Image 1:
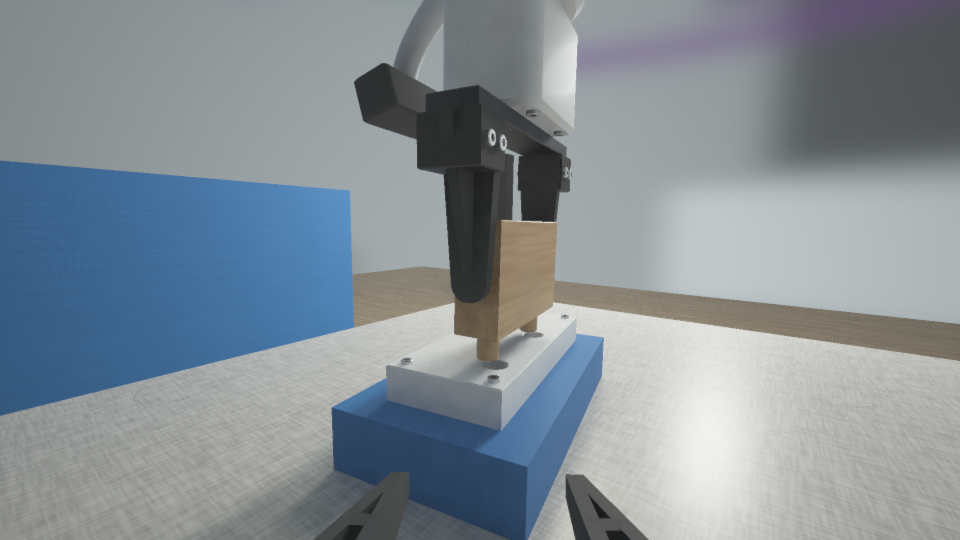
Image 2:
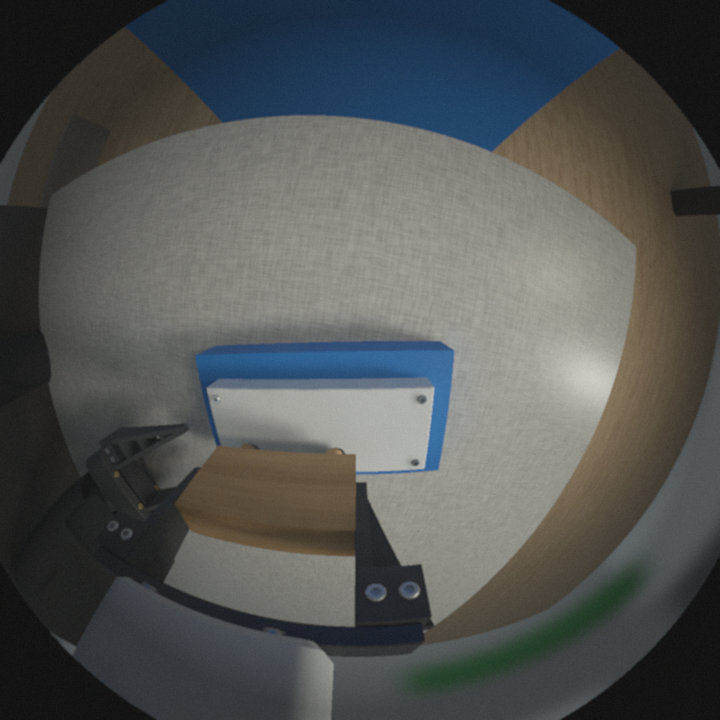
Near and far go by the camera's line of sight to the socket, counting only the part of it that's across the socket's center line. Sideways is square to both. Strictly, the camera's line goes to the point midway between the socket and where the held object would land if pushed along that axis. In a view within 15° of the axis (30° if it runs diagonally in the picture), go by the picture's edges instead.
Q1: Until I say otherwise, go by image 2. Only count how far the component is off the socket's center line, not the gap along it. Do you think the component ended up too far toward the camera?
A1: Yes
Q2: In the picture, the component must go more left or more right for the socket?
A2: More right
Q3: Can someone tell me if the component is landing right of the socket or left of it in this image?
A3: It's landing left of it.
